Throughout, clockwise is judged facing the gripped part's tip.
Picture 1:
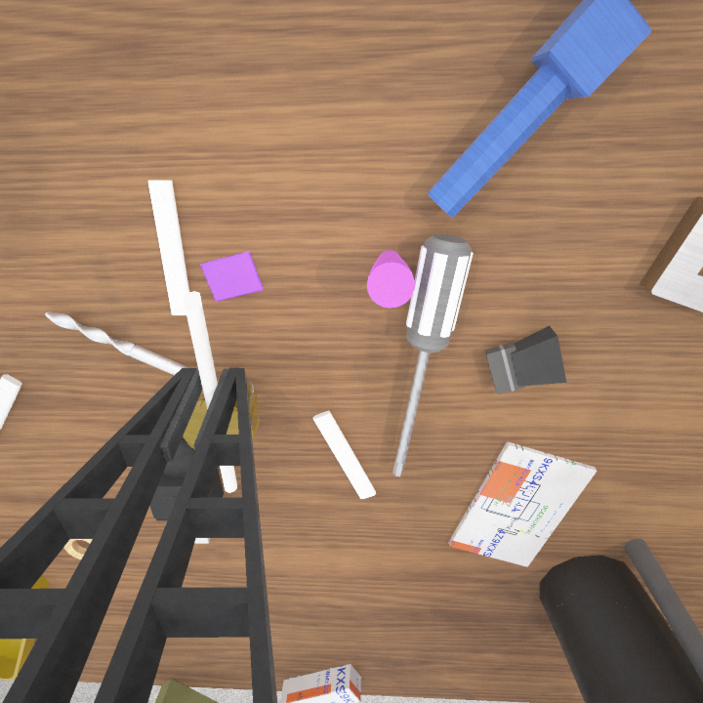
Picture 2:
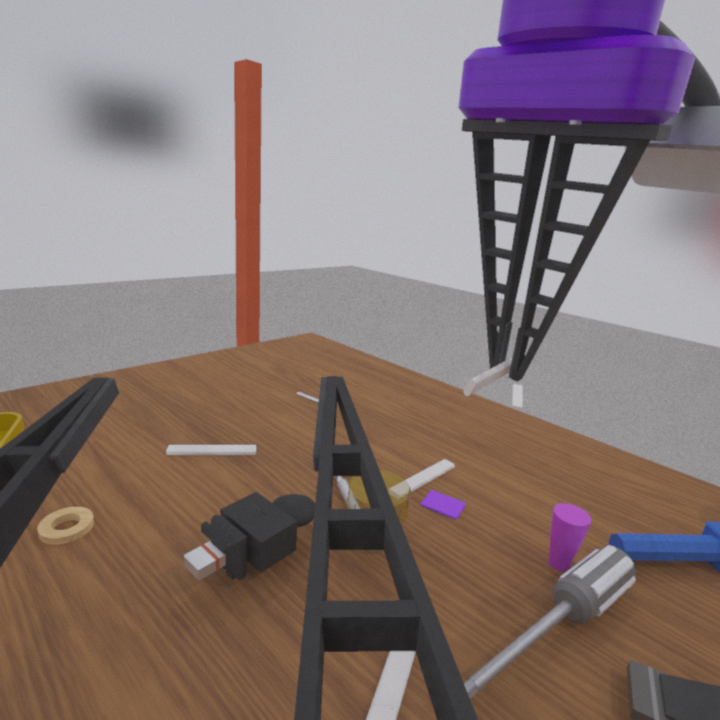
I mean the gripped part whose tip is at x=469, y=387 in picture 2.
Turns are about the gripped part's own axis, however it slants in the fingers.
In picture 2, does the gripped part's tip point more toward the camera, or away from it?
Toward
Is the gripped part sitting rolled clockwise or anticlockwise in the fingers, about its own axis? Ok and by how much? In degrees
19.0° clockwise
